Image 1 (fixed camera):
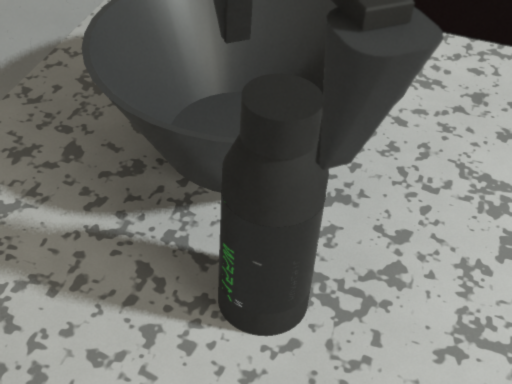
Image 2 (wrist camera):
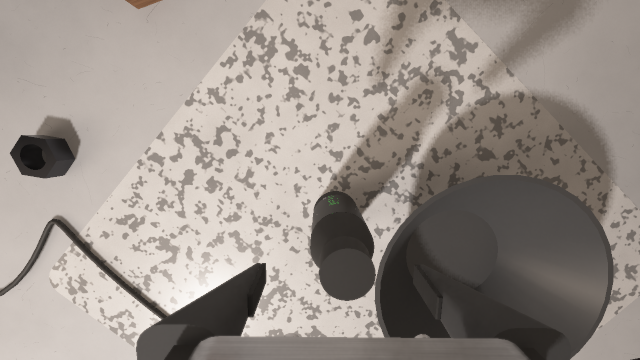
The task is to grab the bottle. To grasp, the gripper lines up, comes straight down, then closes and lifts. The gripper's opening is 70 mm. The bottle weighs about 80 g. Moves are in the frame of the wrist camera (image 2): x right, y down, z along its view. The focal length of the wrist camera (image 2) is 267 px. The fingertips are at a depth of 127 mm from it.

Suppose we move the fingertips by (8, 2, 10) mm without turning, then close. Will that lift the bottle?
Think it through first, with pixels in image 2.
Open fingertips: (285, 269) and (422, 270)
Their height above the table: 102 mm
Way in: clear.
The fingers overlap it by 5 mm from their tips.
Width at the pads: 27 mm
Once gripped, the pads press on it head-on.
Weight: about 80 g
Center of mass: (339, 232), 0 mm horizontally from the middle of where it's gripped
The pads can hold that.
Answer: Yes.

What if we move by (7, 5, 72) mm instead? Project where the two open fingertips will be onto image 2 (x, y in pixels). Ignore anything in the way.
(294, 246) and (388, 246)

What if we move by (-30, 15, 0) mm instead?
(203, 304) and (350, 305)
